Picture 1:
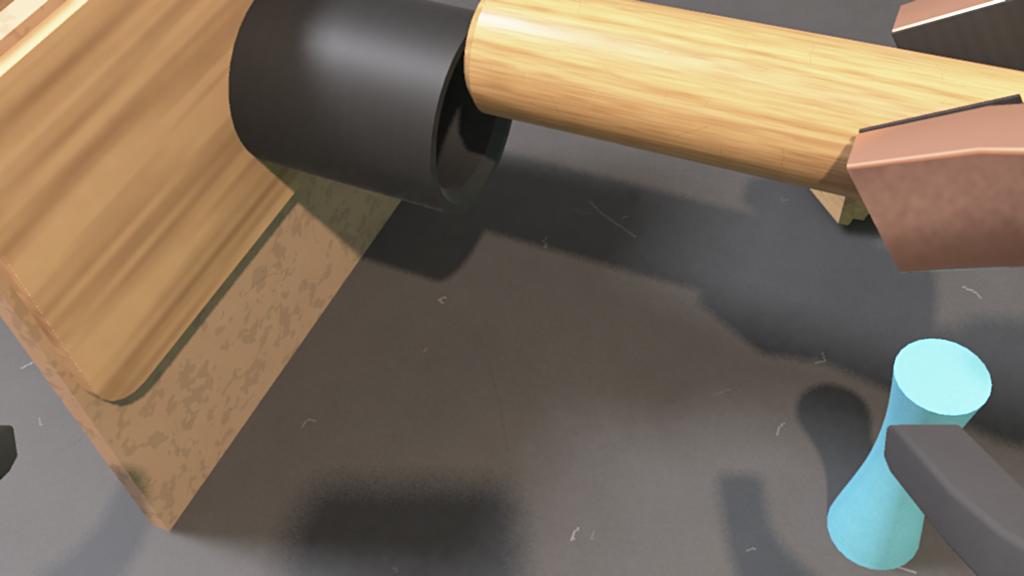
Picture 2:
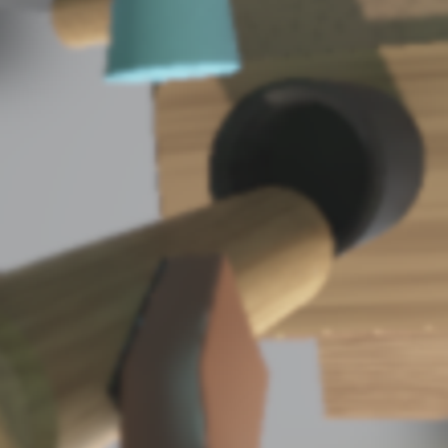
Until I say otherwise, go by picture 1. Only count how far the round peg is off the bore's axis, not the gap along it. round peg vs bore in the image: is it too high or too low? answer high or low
high

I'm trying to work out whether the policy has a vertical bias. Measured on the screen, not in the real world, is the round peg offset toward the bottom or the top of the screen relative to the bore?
Top

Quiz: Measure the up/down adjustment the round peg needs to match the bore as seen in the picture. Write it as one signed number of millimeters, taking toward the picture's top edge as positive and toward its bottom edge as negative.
-12.7 mm

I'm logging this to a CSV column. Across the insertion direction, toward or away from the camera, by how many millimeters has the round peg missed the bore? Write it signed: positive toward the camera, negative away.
6.4

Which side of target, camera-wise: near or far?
Near.
